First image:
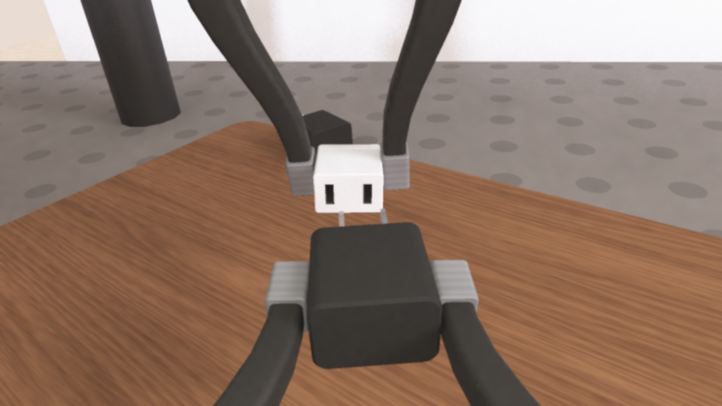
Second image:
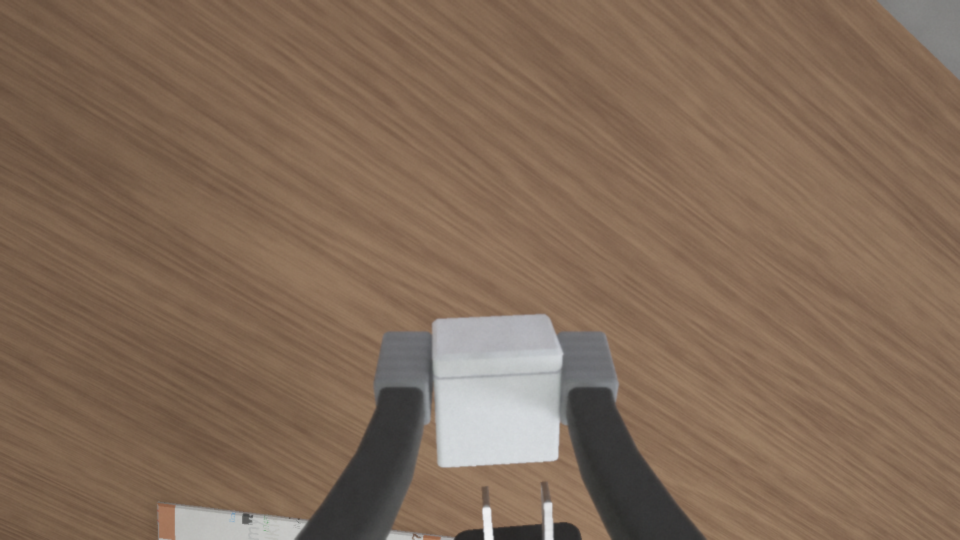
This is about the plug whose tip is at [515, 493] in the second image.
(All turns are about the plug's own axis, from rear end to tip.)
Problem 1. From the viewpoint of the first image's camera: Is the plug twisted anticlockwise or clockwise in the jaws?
Anticlockwise
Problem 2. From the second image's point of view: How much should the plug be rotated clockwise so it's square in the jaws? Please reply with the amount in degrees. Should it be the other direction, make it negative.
-1.9
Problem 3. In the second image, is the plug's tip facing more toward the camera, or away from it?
Toward
